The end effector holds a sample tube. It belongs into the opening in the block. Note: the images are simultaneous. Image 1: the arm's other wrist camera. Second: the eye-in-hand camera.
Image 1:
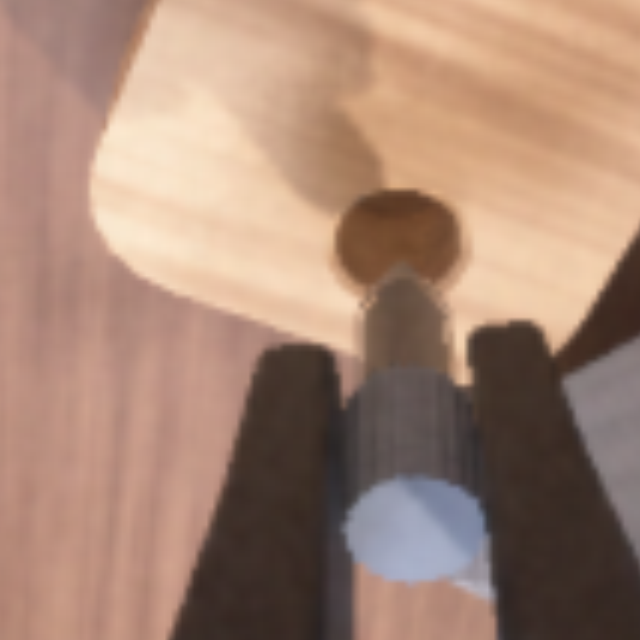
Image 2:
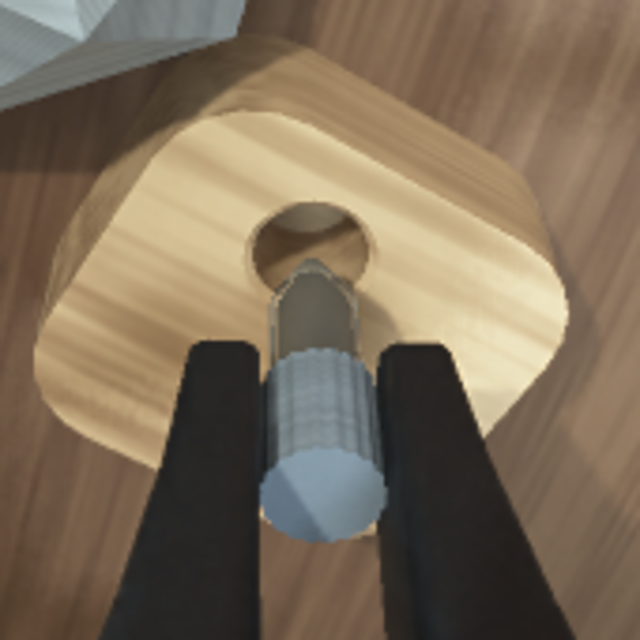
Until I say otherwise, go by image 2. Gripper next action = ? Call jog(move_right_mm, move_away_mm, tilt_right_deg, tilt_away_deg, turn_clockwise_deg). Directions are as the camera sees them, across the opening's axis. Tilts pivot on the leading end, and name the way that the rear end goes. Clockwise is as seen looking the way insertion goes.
jog(0.0, 0.9, 0, 0, 0)
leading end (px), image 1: x=401, y=271
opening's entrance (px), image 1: x=398, y=247
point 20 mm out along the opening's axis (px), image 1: x=405, y=378
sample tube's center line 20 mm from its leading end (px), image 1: x=408, y=407
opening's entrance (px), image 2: x=311, y=259
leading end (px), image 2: x=311, y=266
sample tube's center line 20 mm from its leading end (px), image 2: x=317, y=387
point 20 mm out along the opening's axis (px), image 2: x=317, y=377
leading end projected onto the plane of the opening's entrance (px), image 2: x=310, y=251
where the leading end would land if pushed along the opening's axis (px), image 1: x=400, y=255
